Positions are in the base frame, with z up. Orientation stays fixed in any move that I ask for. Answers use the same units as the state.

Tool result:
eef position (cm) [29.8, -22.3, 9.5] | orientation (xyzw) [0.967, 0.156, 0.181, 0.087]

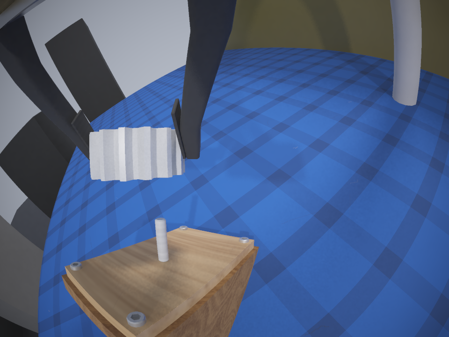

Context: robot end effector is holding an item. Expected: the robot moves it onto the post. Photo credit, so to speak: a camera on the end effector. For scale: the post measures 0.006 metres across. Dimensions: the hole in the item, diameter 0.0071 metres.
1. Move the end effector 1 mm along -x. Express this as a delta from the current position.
[-0.1, 0.0, 0.0]
